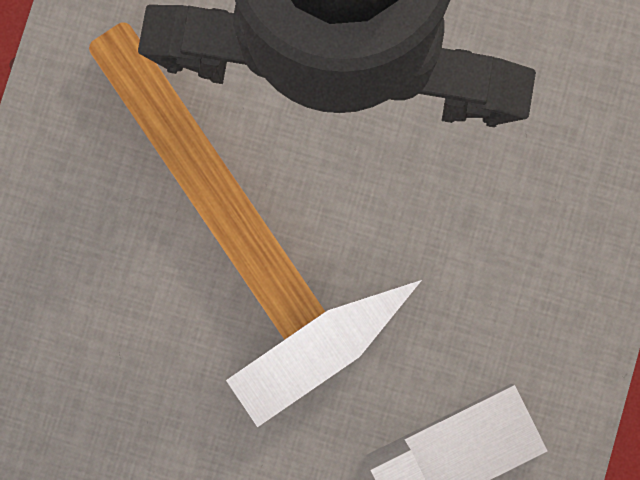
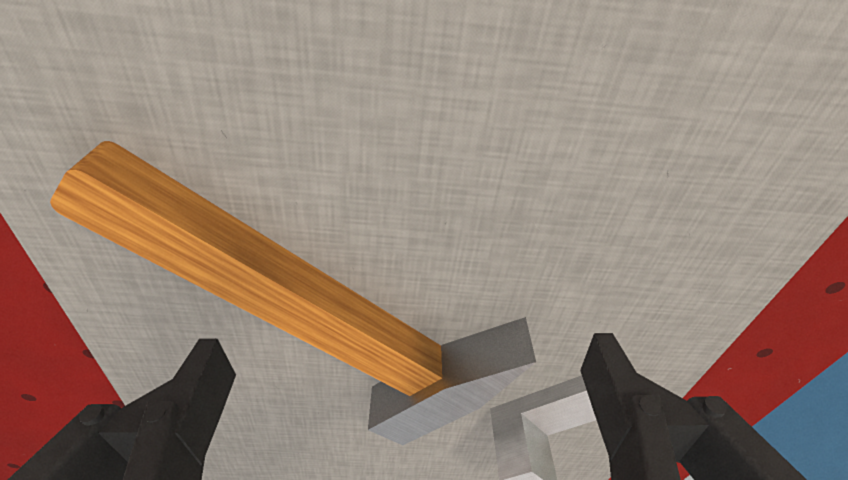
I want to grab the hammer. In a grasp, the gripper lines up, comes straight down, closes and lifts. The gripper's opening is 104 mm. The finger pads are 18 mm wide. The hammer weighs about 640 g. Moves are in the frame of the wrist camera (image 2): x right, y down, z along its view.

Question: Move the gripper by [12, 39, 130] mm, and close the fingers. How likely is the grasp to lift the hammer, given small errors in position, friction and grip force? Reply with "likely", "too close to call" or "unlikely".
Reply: too close to call

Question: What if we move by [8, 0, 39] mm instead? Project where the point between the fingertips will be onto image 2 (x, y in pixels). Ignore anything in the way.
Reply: [431, 327]

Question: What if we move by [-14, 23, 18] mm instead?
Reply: [367, 412]

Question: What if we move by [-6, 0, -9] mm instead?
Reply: [382, 365]
